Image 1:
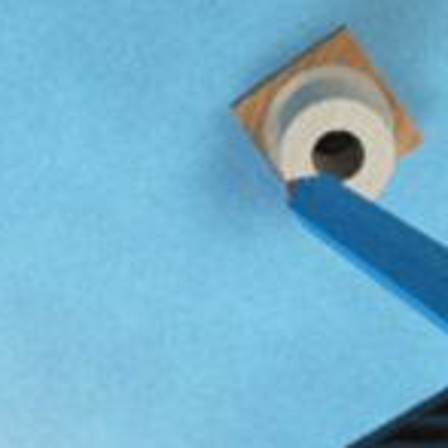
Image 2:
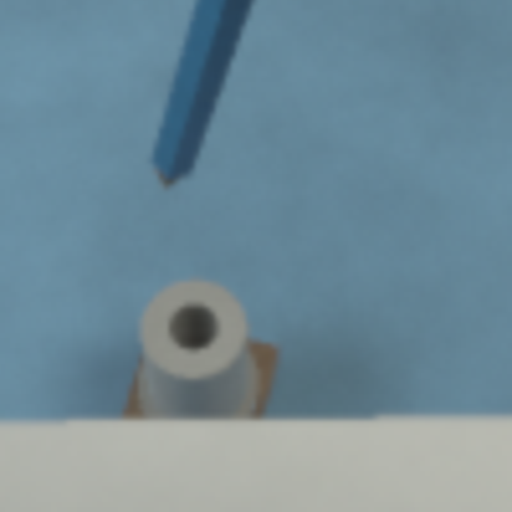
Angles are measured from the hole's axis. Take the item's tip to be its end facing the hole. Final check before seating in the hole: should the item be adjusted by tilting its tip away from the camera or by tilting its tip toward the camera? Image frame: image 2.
It should be adjusted by tilting its tip 11° toward the camera.
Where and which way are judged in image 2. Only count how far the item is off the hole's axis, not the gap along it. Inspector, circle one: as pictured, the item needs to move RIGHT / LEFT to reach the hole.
Right
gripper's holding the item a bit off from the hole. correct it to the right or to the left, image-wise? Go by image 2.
to the right
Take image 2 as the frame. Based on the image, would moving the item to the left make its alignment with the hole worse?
Yes
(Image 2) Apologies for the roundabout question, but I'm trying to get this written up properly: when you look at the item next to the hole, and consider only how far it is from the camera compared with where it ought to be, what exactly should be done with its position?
Move it closer to the camera
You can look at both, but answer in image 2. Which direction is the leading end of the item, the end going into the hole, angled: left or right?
left
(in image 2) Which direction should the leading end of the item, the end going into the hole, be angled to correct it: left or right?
right
